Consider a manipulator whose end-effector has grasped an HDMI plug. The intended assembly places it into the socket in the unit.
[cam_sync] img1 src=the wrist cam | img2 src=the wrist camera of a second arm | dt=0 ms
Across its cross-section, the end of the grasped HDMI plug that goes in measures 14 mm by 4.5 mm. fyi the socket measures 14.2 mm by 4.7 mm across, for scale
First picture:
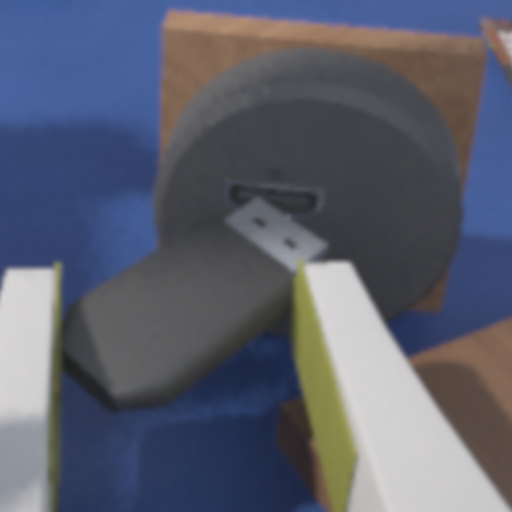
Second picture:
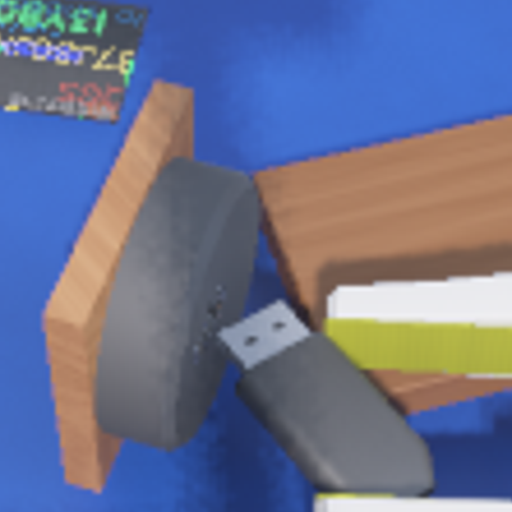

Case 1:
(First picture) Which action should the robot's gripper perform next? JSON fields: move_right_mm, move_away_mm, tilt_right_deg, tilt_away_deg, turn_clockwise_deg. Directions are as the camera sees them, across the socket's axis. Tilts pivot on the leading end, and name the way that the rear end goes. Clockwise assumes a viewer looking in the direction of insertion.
{"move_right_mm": -3.5, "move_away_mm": -1.1, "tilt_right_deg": 34, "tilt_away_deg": -8, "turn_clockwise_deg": -8}
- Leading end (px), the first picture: [290, 230]
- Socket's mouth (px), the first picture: [272, 200]
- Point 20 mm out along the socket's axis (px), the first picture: [259, 278]
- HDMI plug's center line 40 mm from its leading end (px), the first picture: [96, 369]
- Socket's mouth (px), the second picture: [209, 326]
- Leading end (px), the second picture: [246, 323]
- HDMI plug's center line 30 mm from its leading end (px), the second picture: [357, 451]
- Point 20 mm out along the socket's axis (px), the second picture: [321, 357]
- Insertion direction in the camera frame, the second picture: [-0.94, -0.26, 0.20]
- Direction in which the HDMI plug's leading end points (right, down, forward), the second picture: [-0.59, -0.69, 0.41]
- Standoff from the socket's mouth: 6 mm
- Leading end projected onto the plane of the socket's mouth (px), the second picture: [215, 315]
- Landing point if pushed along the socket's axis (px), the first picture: [293, 209]
